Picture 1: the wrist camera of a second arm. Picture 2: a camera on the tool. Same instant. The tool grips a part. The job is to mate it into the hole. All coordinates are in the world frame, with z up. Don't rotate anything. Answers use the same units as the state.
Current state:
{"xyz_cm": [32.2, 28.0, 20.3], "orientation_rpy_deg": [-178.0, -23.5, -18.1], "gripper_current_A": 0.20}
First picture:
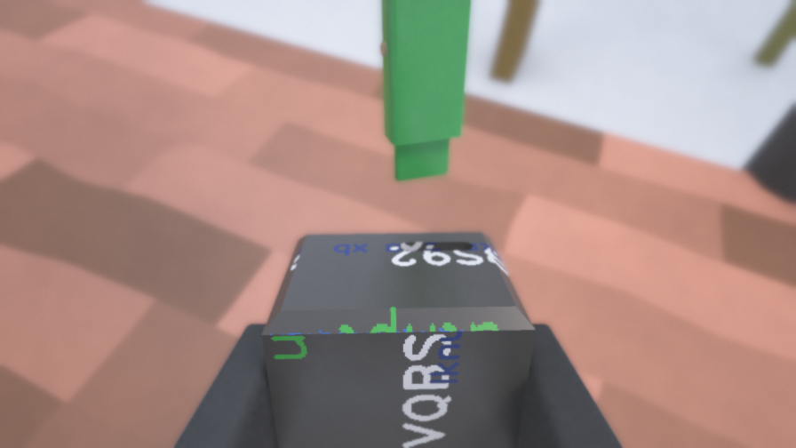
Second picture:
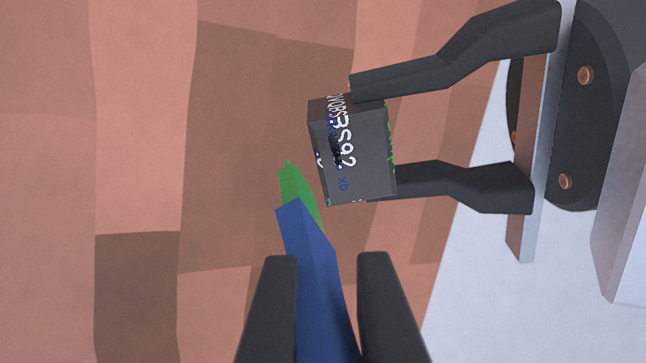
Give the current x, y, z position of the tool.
[32.2, 28.0, 20.3]

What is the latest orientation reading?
[-178.0, -23.5, -18.1]
